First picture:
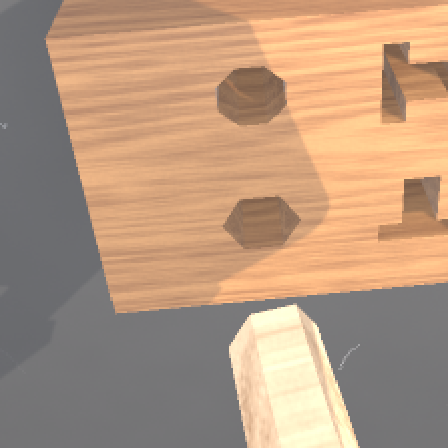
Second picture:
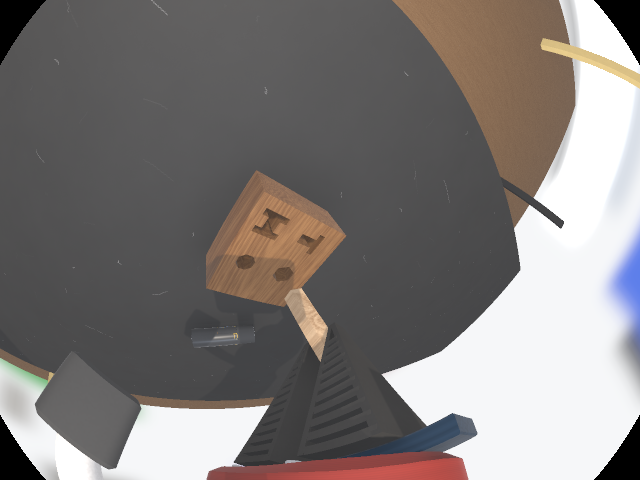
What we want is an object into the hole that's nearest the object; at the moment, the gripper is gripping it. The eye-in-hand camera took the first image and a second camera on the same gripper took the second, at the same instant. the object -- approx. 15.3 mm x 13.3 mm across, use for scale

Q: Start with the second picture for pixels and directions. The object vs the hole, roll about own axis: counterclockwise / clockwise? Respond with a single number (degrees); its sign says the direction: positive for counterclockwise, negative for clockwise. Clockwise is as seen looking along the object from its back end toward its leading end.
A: -2
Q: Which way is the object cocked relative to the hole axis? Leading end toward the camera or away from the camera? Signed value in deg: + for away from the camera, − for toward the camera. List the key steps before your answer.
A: If it were straight, the object would be seen about 54° from end-on
It's seen about 48° from end-on
Its back end leans 54 - 48 = 6° toward the camera, so its leading end points away from the camera
=> 6
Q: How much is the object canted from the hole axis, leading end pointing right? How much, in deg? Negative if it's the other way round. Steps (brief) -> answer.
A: Leading end at (295, 296)
30 mm back along its center line: (315, 329)
If it were straight, that would be at (310, 334)
The difference has a component of 6.3 px right
At about 1.73 px/mm, that's 6.3 / 1.73 = 3.6 mm
Its back end leans asin(3.6 / 30) = 7° that way, so its leading end points left
=> -7
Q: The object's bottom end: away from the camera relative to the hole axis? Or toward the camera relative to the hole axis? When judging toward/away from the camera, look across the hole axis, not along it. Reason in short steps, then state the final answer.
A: The second picture: leading end at (295, 296), hole at (283, 274)
The first picture: leading end at (273, 336), hole at (261, 223)
Let g be the gap along the axis, d the offset away from the second picture's camera, and s the offset to the right in the second picture
s ≈ 2.3 mm
In the second picture it looks 16.6 mm out along the axis: 0.74 g + 0.67 d - 0.01 s = 16.6
In the first picture it looks 0.4 mm across the axis (right is positive): -0.67 d + 0.75 s = 0.4
Solving: g = 20.7 mm, d = 2.0 mm
=> Away
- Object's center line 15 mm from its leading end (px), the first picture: (299, 434)
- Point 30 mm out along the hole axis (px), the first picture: (275, 384)
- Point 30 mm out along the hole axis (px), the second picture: (295, 307)
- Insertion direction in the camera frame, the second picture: [-0.36, -0.59, 0.72]
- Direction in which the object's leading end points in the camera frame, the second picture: [-0.45, -0.46, 0.76]
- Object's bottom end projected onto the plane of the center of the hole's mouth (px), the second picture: (286, 275)
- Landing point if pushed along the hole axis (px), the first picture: (264, 234)
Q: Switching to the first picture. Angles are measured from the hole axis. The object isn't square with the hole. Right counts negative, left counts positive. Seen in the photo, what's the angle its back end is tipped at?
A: -10°
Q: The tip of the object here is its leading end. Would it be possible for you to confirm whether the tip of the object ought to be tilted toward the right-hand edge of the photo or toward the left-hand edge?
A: It ought to be tilted toward the right-hand edge.
